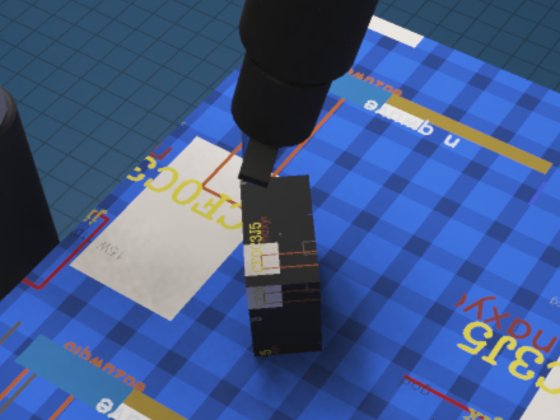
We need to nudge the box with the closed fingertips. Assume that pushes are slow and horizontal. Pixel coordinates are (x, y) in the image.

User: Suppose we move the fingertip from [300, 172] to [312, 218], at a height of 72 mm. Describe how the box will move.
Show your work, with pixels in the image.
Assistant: In the image, it goes mostly down.
The center of mass is at [281, 265]. Projected to the push's height, it's at [279, 244].
The push's line passes right of the center of mass.
Pushing down, right of the center of mass, turns it clockwise.
Answer: It slides, and turns clockwise by about 25° (seen from above).
